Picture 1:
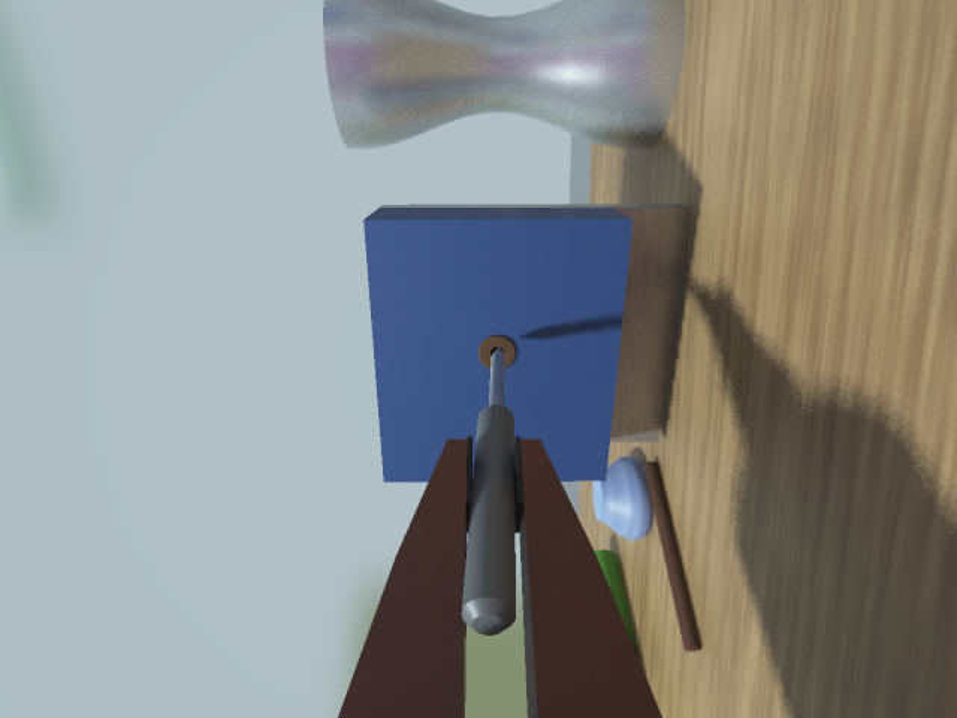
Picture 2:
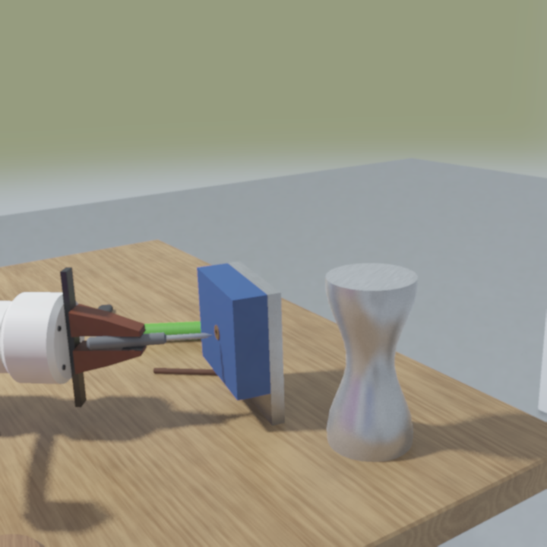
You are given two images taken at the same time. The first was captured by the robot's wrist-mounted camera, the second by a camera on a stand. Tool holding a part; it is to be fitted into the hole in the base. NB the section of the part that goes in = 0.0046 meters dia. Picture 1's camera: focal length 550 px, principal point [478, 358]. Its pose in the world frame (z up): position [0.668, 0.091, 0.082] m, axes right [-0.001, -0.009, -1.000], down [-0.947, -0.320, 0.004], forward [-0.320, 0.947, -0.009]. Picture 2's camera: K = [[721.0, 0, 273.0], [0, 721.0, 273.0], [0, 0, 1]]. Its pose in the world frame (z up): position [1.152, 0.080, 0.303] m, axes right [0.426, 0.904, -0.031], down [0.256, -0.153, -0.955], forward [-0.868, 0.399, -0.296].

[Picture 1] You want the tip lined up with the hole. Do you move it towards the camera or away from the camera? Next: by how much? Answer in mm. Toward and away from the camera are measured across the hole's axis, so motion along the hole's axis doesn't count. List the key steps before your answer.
Picture 1: tip at [498, 347], hole at [497, 353]
Picture 2: tip at [212, 335], hole at [216, 332]
Let g be the gap along the axis, d the offset away from picture 1's camera, and s the offset to the right in picture 1
s ≈ 0.7 mm
In picture 1 it looks -1.9 mm out along the axis: 0.37 g + 0.93 d = -1.9
In picture 2 it looks 3.4 mm out along the axis: 0.97 g + 0.25 d + 0.07 s = 3.4
Solving: g = 4.4 mm, d = -3.8 mm
=> away, 3.8 mm
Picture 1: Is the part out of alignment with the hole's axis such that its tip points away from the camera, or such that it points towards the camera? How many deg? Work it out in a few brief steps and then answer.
Tip at [498, 347]
50 mm back along its center line: [495, 438]
If it were straight, that would be at [507, 416]
The difference has a component of 21.6 px away from the camera
At about 3.37 px/mm, that's 21.6 / 3.37 = 6.4 mm
Its rear end leans asin(6.4 / 50) = 7° that way, so its tip points towards the camera
=> towards, 7 deg
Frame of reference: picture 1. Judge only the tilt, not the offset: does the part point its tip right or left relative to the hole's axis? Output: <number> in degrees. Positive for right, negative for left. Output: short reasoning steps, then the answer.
Tip at [498, 347]
50 mm back along its center line: [495, 438]
If it were straight, that would be at [507, 416]
The difference has a component of 14.3 px left
At about 3.83 px/mm, that's 14.3 / 3.83 = 3.7 mm
Its rear end leans asin(3.7 / 50) = 4° that way, so its tip points right
=> 4
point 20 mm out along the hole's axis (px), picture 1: [499, 376]
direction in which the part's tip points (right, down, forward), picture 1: [0.05, -0.50, 0.87]
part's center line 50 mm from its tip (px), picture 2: [153, 339]
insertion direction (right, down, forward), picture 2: [0.93, -0.14, 0.35]
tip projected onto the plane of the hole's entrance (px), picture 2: [217, 334]
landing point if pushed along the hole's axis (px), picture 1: [498, 343]
